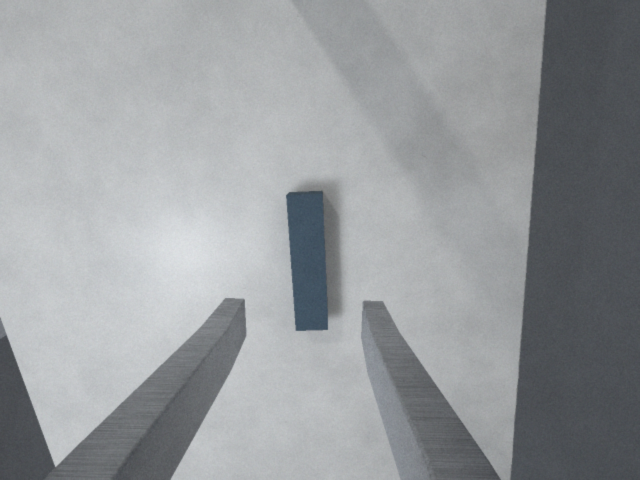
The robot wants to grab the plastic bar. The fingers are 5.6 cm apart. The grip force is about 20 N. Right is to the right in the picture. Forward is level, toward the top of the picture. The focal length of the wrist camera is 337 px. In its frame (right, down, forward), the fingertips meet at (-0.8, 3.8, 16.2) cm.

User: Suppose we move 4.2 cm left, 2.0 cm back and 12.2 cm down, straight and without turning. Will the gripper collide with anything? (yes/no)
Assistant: no
